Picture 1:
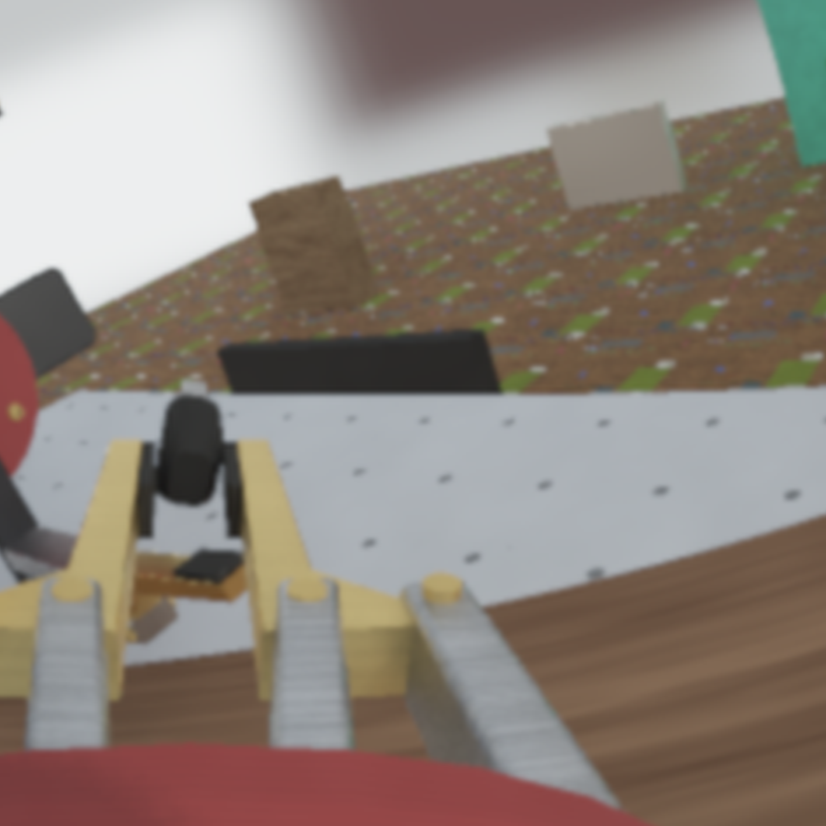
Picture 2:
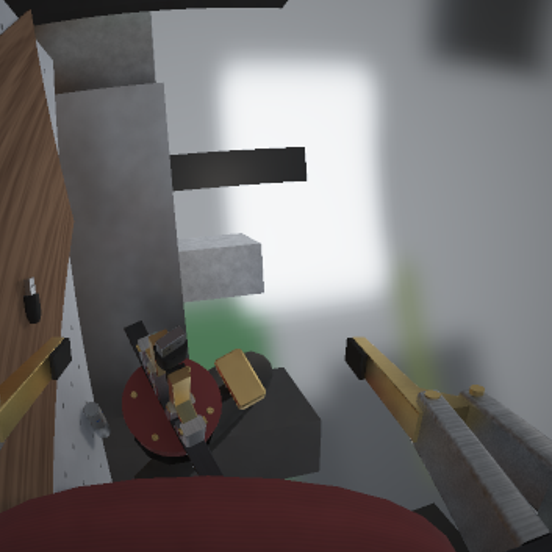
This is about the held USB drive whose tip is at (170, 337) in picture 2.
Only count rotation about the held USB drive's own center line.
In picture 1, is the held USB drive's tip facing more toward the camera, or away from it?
away
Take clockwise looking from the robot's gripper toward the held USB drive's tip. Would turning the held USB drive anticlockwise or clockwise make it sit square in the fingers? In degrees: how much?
anticlockwise, 10 degrees
